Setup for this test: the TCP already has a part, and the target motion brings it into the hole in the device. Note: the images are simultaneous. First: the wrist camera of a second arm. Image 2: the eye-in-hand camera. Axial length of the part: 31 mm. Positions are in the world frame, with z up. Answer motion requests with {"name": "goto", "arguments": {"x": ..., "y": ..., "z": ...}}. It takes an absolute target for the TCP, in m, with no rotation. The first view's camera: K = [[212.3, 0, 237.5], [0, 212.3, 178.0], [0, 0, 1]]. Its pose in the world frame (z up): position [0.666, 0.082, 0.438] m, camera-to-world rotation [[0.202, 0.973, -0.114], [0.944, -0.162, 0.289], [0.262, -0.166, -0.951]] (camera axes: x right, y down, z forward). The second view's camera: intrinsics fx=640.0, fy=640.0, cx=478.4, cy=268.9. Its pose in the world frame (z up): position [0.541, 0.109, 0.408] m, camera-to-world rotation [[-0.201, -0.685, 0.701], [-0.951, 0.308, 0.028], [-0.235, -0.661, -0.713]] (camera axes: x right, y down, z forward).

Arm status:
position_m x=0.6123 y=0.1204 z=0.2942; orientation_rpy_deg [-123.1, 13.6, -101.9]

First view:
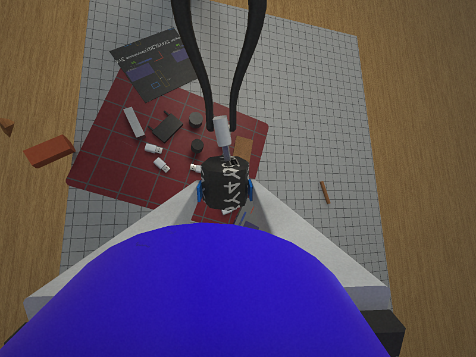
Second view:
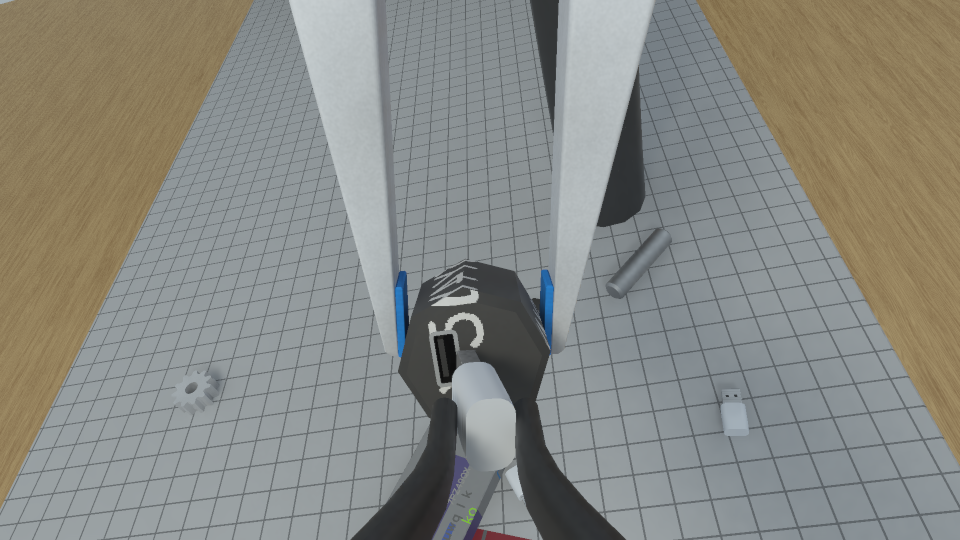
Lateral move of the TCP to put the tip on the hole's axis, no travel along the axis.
{"name": "goto", "arguments": {"x": 0.6148, "y": 0.1237, "z": 0.2979}}
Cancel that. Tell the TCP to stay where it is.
{"name": "goto", "arguments": {"x": 0.6123, "y": 0.1204, "z": 0.2942}}
